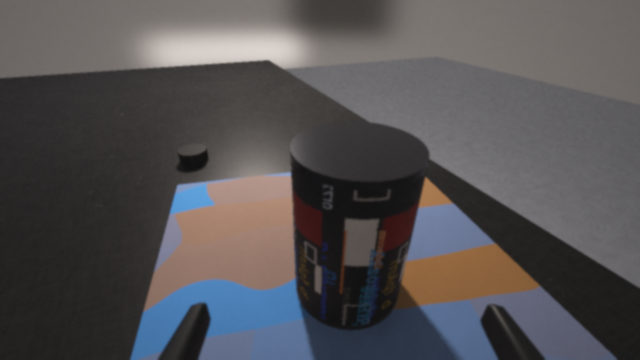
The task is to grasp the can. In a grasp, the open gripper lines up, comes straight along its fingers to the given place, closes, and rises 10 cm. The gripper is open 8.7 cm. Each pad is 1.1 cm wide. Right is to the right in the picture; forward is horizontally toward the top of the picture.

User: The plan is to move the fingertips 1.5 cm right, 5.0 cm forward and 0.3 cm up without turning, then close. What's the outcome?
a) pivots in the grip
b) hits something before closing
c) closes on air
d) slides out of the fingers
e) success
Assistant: c

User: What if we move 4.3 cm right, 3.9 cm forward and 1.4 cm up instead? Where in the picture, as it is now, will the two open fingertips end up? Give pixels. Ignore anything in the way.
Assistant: [340, 204] and [555, 206]

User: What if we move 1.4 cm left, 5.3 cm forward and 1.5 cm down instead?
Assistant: [219, 232] and [397, 234]
